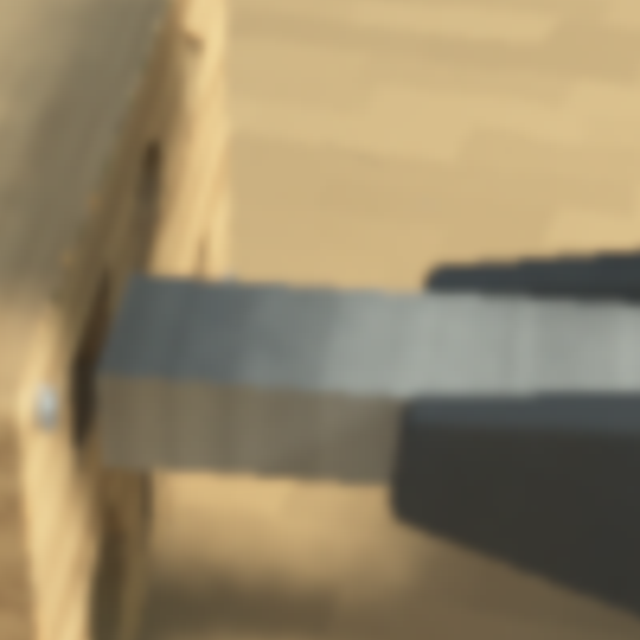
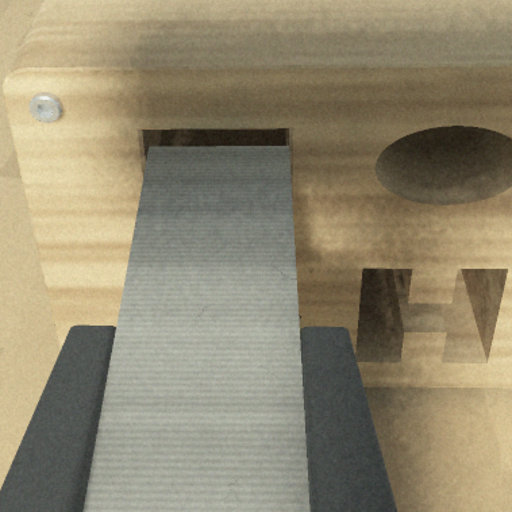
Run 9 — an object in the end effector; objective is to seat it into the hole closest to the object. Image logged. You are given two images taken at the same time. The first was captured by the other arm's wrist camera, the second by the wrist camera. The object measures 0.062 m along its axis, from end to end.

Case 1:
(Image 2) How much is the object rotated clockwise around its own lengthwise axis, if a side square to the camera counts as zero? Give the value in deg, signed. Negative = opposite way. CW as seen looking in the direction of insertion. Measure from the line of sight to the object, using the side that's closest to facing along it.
-5
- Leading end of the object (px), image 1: (116, 368)
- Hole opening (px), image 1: (91, 370)
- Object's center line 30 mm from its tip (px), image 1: (421, 390)
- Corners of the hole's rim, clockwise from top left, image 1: (106, 265), (112, 366), (75, 478), (67, 374)
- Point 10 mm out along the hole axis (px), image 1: (192, 377)
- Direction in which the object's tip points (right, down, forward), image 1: [-0.99, -0.08, 0.10]
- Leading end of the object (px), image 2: (220, 178)
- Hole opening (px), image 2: (217, 167)
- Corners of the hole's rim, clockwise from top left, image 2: (141, 131), (289, 130), (288, 201), (149, 202)
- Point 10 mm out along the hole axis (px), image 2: (213, 217)
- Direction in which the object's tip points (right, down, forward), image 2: [0.03, -0.55, 0.83]
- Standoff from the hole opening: 0.24 cm
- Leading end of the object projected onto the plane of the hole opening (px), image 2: (221, 167)
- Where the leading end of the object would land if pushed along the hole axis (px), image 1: (92, 366)
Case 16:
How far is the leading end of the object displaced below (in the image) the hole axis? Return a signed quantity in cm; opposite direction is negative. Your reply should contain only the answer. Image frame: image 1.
-0.03
